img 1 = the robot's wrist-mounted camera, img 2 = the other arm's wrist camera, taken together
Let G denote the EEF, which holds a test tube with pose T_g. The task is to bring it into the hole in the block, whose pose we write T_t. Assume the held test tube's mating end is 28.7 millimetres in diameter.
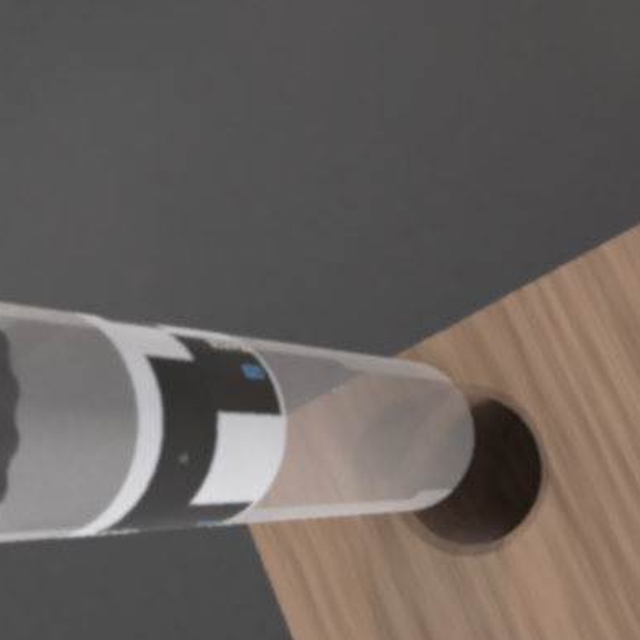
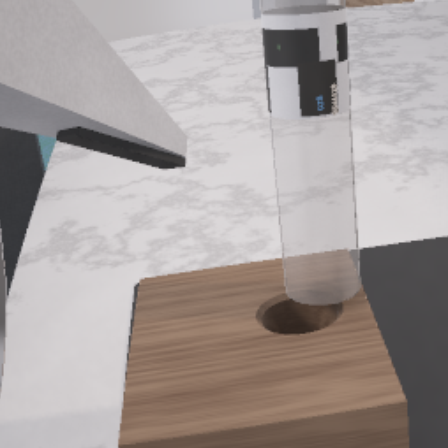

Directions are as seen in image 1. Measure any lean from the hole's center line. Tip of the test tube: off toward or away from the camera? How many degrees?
Toward, 2°
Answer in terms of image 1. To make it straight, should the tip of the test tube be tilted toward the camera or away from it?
The tip should be tilted 2° away from the camera.
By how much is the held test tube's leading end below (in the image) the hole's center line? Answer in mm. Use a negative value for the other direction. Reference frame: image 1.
-6.6
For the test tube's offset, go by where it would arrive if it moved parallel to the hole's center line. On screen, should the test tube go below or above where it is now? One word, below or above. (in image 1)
below
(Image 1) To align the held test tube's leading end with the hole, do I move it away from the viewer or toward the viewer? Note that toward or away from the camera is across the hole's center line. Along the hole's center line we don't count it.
Toward
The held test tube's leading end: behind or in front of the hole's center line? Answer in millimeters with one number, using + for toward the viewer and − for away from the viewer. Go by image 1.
-10.6
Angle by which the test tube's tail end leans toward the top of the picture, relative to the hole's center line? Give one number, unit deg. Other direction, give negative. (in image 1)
0
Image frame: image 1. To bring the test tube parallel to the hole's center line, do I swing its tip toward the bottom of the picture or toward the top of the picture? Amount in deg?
0 deg
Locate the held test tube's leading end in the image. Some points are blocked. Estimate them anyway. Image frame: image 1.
(406, 435)
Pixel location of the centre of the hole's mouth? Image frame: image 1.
(465, 469)
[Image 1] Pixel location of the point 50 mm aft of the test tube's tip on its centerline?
(274, 431)
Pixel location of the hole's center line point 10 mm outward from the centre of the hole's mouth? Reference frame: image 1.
(446, 470)
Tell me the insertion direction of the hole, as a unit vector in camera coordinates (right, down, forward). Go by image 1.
[0.45, 0.04, 0.89]
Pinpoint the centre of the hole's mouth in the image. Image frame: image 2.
(299, 311)
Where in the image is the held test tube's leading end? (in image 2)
(323, 289)
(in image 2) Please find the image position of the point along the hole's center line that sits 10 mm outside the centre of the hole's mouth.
(296, 288)
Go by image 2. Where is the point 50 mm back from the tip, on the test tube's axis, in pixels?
(313, 165)
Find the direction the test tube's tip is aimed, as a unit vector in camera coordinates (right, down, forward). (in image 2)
[0.04, 0.88, 0.48]
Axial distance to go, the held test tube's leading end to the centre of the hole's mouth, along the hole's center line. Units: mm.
3.9 mm
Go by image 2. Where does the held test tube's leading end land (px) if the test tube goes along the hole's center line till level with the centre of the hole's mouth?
(324, 298)
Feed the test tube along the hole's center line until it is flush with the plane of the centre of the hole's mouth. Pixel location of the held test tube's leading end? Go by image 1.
(414, 436)
